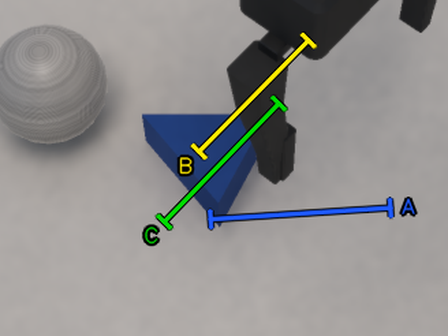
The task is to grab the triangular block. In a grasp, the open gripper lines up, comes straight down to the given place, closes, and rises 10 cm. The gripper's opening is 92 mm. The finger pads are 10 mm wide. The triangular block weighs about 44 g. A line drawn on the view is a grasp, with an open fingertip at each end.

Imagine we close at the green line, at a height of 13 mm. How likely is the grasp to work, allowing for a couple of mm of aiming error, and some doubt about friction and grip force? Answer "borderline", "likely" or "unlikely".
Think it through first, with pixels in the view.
Open fingertips: (164, 221) and (278, 103)
Way in: clear.
The fingers overlap it by 16 mm from their tips.
Width at the pads: 52 mm
Once gripped, the pads press on it about 25° from head-on.
Weight: about 44 g
Center of mass: (209, 156), 9 mm horizontally from the middle of where it's gripped
The pads can hold that.
Answer: likely
